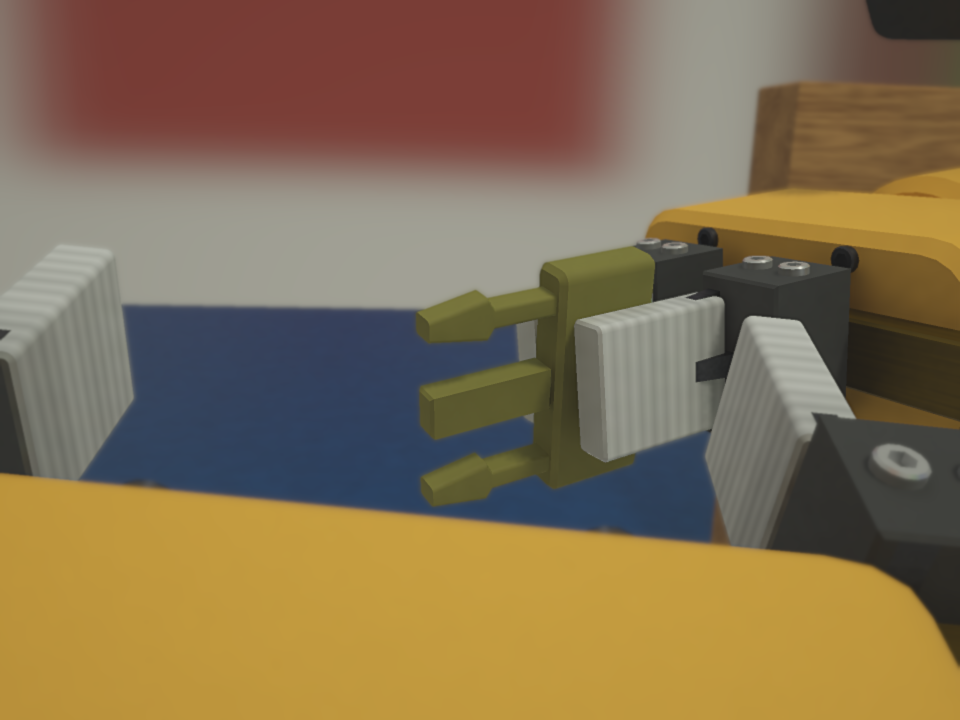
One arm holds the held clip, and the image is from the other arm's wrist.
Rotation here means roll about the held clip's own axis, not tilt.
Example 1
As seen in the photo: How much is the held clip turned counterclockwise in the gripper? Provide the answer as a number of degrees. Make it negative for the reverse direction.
-11
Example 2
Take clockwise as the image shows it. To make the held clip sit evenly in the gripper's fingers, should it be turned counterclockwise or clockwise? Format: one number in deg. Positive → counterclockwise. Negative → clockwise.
11
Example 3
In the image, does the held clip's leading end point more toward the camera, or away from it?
Toward
